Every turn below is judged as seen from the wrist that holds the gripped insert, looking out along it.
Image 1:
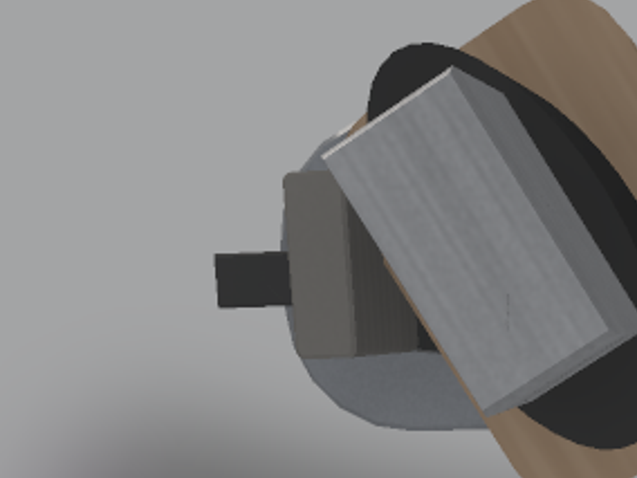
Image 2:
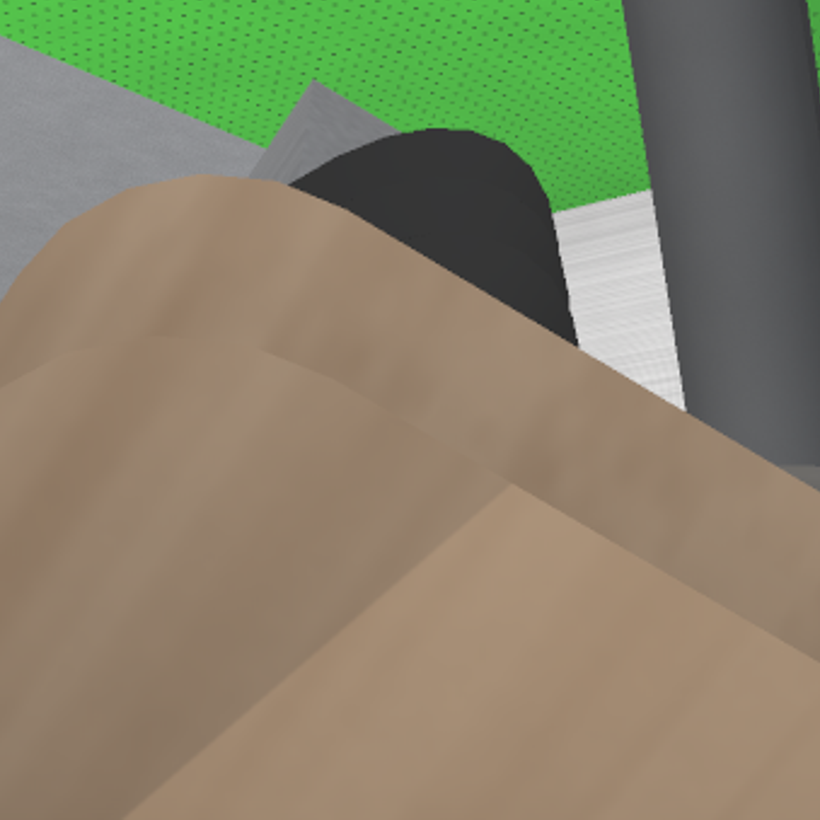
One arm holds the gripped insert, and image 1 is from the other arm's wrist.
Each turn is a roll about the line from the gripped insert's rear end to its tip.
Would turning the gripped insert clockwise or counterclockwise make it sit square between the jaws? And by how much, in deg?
counterclockwise, 30°
